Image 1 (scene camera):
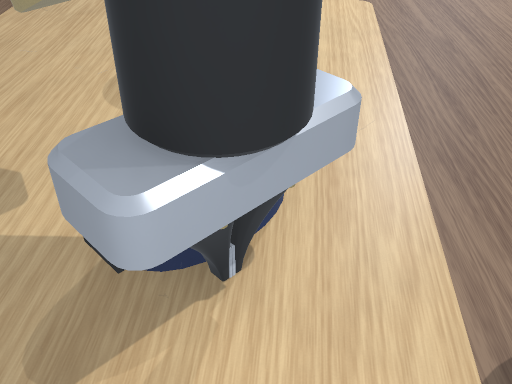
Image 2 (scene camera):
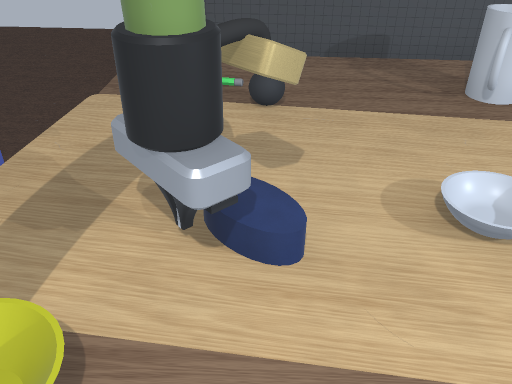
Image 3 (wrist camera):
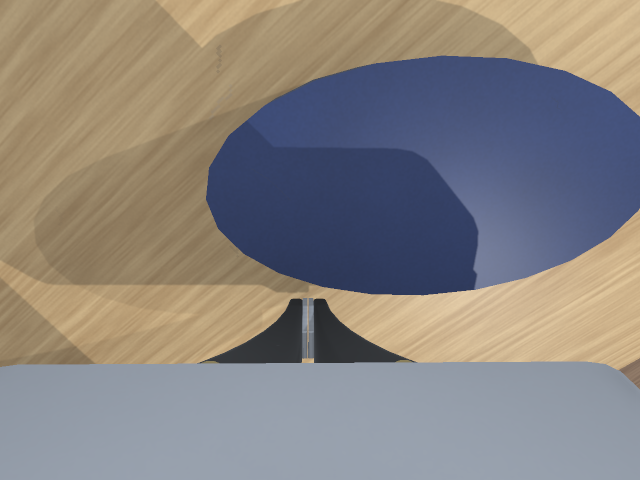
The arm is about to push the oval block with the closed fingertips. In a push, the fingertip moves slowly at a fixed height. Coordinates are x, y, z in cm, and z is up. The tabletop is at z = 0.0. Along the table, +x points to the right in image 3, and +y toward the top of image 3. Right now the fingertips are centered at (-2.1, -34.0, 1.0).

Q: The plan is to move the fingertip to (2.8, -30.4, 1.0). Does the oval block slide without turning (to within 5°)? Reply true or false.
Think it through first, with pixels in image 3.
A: The push goes from (308, 310) to (484, 199).
In image 3, it goes mostly right.
The center of mass is at (415, 174). Projected to the push's height, it's at (411, 171).
The push's line passes below the center of mass.
Pushing right, below the center of mass, turns it counterclockwise.
Answer: false
